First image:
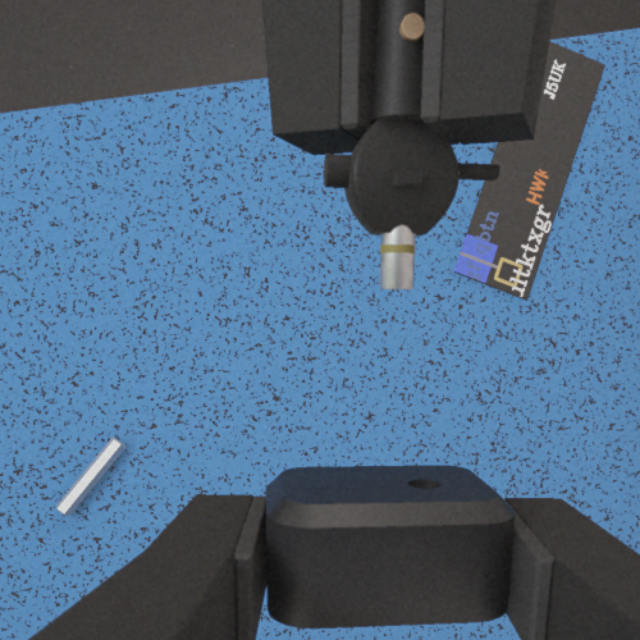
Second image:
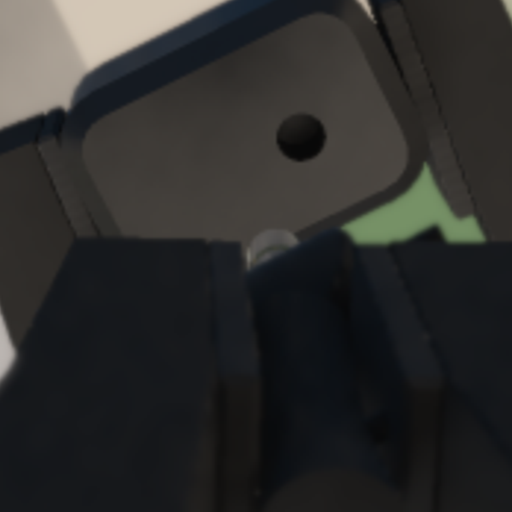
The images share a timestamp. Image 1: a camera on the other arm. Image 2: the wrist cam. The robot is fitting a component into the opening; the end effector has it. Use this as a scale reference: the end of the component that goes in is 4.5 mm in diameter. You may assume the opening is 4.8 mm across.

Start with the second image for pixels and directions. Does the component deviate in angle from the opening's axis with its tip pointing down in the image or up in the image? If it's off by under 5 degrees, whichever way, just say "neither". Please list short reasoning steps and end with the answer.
Tip at [275, 254]
30 mm back along its center line: [307, 408]
If it were straight, that would be at [307, 408]
The difference has a component of 0.0 px down in the image
At about 15.16 px/mm, that's 0.0 / 15.16 = 0.0 mm
Its tail end leans asin(0.0 / 30) = 0° that way
Answer: neither
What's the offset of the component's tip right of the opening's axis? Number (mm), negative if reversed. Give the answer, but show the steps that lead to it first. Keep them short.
Tip at [275, 254], opening at [301, 137]
Gap along the axis ≈ 26.7 mm
Pushed straight in, it lands at [257, 168]
Its miss has a component of 43.3 px left
Scale that way ≈ 10.26 px/mm
Offset = 43.3 / 10.26 = 4.2 mm
Answer: -4.2
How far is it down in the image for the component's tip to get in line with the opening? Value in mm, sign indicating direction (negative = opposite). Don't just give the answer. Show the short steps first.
Tip at [275, 254], opening at [301, 137]
Gap along the axis ≈ 26.7 mm
Pushed straight in, it lands at [257, 168]
Its miss has a component of 31.1 px down in the image
Scale that way ≈ 9.94 px/mm
Offset = 31.1 / 9.94 = 3.1 mm
Answer: -3.1
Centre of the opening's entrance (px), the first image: [424, 484]
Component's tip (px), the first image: [396, 289]
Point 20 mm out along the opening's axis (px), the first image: [431, 341]
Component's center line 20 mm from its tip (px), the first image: [402, 122]
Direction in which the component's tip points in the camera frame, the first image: [-0.01, 0.98, 0.22]
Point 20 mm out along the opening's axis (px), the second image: [320, 194]
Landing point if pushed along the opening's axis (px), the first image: [389, 486]
